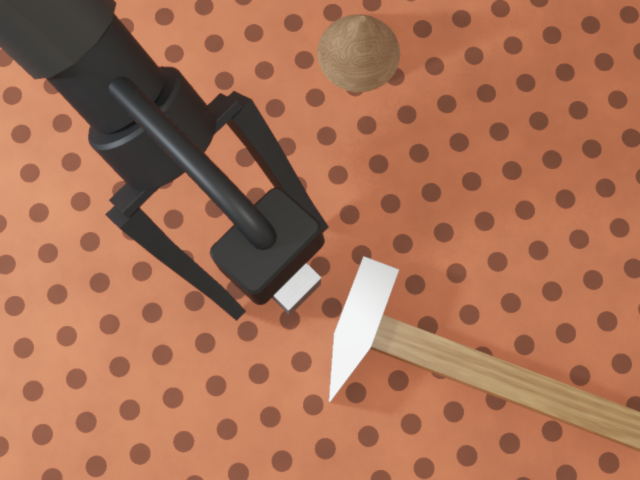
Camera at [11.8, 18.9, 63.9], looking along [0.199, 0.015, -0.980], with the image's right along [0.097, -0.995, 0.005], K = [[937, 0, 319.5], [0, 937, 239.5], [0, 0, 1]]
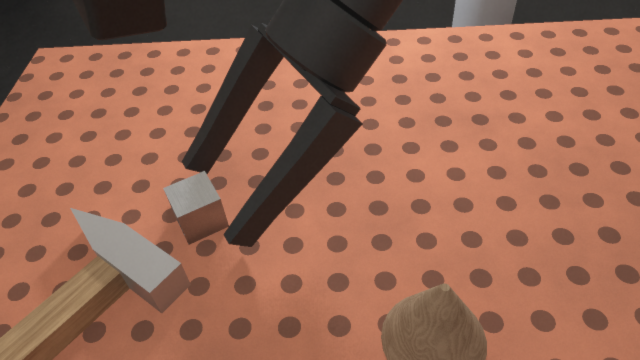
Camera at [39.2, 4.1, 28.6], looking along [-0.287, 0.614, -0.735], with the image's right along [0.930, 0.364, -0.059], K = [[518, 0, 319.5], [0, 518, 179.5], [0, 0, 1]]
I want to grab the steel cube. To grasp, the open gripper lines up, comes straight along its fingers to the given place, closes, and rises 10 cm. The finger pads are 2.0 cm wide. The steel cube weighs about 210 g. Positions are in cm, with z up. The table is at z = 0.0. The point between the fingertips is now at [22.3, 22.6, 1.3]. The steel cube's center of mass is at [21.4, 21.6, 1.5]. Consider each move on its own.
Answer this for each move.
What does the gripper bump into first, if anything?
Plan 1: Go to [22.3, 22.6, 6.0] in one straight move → Nothing
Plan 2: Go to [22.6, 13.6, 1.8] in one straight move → The steel cube
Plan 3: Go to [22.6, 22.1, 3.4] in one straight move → Nothing
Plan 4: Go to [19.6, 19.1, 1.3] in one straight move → The hammer
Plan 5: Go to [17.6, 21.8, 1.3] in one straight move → The steel cube
